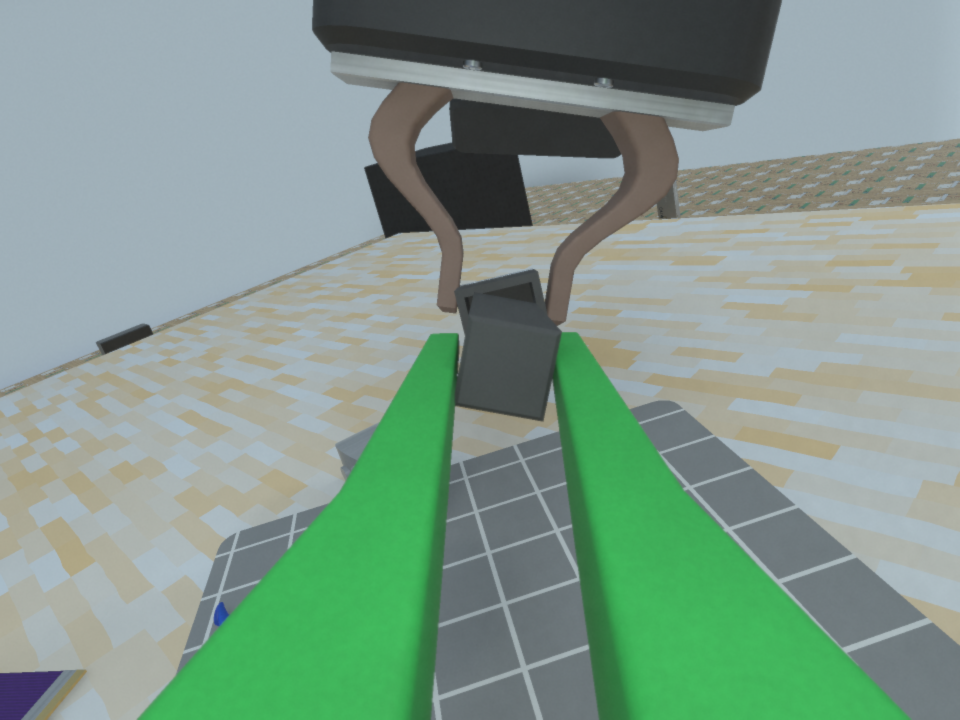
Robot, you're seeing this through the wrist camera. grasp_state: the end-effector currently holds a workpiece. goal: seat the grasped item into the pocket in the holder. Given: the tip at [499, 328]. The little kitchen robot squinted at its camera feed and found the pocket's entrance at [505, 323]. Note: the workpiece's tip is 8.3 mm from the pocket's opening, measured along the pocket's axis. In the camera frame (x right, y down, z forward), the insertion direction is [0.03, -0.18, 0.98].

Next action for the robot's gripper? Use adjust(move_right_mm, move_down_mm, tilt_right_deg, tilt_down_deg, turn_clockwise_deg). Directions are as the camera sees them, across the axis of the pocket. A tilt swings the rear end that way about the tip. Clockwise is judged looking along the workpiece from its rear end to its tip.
adjust(1.8, -0.3, -1, 0, -24)

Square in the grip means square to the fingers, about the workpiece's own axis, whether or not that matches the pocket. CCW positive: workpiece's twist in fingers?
-11°

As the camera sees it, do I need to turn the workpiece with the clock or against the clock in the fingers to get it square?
against

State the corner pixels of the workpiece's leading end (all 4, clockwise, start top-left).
[476, 295], [532, 305], [521, 360], [467, 350]

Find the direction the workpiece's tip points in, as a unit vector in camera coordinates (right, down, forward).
[0.01, -0.18, 0.98]

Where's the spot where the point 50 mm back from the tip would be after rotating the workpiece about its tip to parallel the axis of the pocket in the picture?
[501, 362]

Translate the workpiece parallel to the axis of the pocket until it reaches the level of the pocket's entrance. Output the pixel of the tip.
[499, 324]
